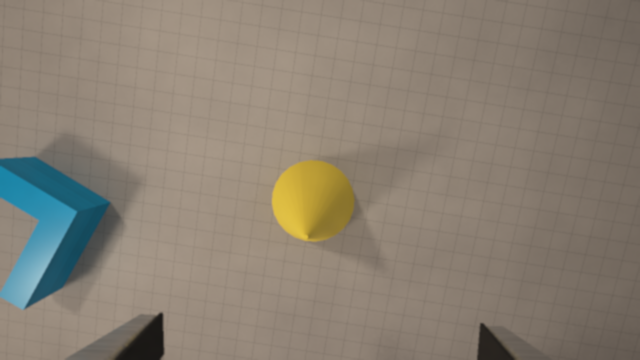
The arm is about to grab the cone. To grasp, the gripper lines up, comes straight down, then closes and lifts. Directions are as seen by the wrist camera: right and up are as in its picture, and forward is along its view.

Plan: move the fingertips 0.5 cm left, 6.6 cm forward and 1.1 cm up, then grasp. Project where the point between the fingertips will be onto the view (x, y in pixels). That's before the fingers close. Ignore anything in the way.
[310, 250]

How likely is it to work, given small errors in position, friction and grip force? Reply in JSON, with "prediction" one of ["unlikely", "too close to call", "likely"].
{"prediction": "too close to call"}

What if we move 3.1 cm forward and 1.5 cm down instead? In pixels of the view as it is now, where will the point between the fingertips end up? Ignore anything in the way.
[320, 339]

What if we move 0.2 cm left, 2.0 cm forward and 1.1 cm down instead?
[313, 341]

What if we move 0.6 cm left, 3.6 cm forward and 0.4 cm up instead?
[305, 285]

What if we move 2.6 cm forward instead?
[320, 304]

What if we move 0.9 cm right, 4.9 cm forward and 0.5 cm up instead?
[341, 271]

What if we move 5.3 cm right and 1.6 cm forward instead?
[482, 315]
